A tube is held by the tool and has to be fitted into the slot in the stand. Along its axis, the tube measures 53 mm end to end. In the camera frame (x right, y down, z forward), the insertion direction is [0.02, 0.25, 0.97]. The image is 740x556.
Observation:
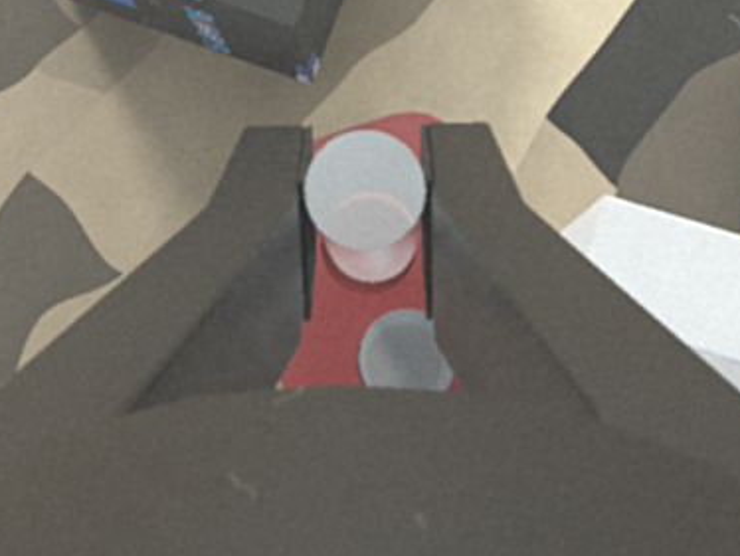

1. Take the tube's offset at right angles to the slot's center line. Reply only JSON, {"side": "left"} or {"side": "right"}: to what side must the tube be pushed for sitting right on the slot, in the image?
{"side": "left"}

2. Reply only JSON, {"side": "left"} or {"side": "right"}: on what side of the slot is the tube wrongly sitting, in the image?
{"side": "right"}
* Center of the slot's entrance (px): (368, 245)
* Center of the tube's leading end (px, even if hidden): (372, 237)
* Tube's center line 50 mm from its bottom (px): (365, 193)
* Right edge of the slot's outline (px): (416, 245)
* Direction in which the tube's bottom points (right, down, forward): [0.02, 0.25, 0.97]
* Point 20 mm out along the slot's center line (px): (366, 233)
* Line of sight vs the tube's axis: 5 degrees

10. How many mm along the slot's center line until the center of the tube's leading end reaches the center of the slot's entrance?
Hard to tell when looking along the axis: probably 0 to 22 mm. A look from the side would help.
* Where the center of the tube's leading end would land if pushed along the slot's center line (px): (373, 247)
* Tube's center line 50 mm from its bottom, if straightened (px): (365, 192)
